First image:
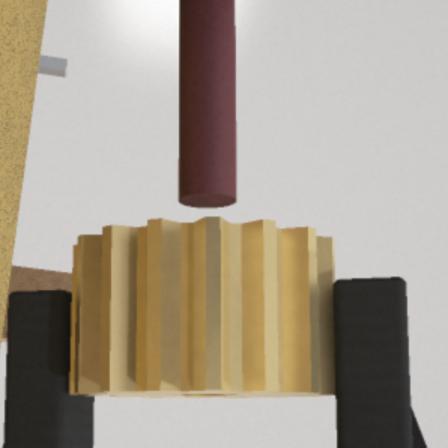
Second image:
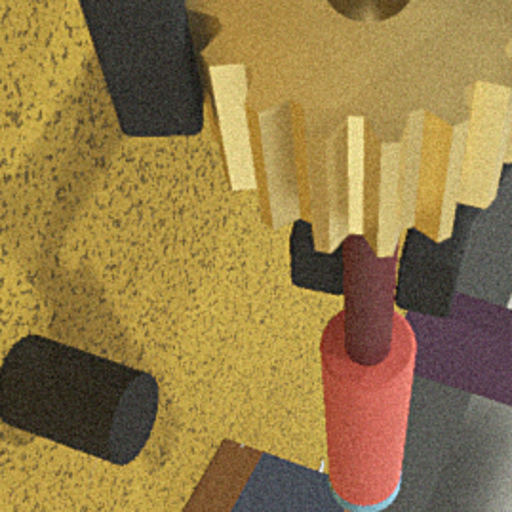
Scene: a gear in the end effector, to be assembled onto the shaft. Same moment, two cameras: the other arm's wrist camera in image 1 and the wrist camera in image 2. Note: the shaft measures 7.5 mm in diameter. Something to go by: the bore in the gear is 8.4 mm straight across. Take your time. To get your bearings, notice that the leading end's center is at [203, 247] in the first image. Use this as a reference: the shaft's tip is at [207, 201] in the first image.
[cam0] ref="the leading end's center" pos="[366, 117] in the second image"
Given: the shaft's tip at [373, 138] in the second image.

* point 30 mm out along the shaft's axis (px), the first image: [208, 439]
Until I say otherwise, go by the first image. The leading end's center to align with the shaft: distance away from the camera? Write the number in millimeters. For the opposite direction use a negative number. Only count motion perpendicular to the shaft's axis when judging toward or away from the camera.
-2
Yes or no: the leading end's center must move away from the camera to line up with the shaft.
no
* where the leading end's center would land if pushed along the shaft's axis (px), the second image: [365, 150]
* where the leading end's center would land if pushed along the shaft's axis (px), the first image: [203, 204]
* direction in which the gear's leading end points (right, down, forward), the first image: [0.00, -0.99, 0.15]
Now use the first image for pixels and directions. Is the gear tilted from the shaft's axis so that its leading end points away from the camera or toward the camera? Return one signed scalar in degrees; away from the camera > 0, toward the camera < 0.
0
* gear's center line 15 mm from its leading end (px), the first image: [203, 364]
